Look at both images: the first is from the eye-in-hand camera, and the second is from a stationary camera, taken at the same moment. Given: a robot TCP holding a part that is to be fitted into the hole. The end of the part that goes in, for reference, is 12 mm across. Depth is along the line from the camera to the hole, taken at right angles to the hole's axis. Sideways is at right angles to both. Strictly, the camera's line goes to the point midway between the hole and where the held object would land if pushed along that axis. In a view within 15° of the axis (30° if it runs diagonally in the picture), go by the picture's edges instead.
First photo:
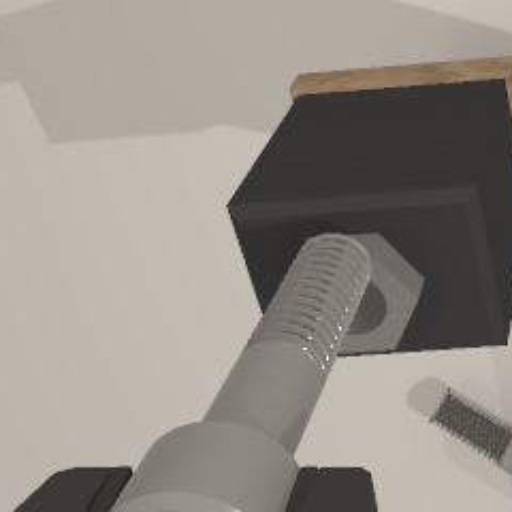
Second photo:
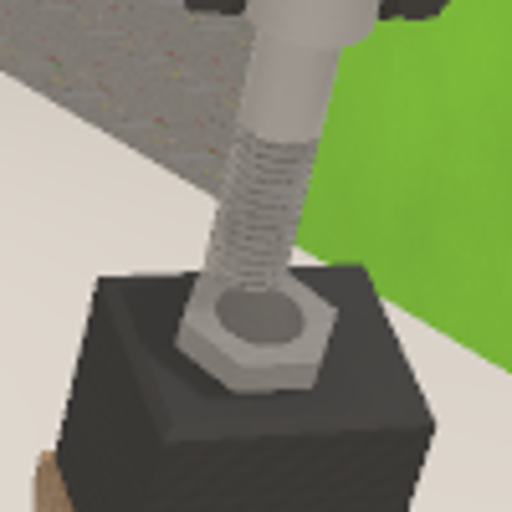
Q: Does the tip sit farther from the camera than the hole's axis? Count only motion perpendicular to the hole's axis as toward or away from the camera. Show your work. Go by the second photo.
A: The second photo: tip at [245, 268], hole at [260, 314]
The first photo: tip at [336, 263], hole at [347, 305]
Let g be the gap along the axis, d the offset away from the second photo's camera, and s the offset to the right in the second photo
s ≈ -3.7 mm
In the second photo it looks 5.7 mm out along the axis: 0.76 g + 0.65 d = 5.7
In the first photo it looks -5.2 mm out along the axis: 0.7 g - 0.71 d - 0.02 s = -5.2
Solving: g = 0.6 mm, d = 8.0 mm
So: Yes
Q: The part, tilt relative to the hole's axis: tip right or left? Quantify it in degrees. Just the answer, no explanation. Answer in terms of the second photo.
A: Right, 2°
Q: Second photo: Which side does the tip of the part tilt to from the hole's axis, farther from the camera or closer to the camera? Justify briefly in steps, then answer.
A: If it were straight, the part would be seen about 50° from end-on
It's seen about 55° from end-on
Its back end leans 55 - 50 = 5° farther from the camera, so its tip points closer to the camera
So: Closer
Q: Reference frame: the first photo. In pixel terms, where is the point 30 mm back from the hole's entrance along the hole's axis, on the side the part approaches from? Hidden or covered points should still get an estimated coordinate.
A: [283, 466]
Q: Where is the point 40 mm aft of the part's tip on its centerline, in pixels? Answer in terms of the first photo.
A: [233, 467]
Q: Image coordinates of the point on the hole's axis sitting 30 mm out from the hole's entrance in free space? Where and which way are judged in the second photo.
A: [307, 148]
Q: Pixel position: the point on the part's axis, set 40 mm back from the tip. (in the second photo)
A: [302, 26]
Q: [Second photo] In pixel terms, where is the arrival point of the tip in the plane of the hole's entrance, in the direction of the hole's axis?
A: [244, 271]
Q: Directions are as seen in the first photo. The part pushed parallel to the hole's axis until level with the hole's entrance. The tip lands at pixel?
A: [337, 261]
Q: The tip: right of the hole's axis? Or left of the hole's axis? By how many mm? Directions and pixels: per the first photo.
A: Left, 4.1 mm
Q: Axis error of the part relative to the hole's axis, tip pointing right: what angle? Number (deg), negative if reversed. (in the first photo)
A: +2
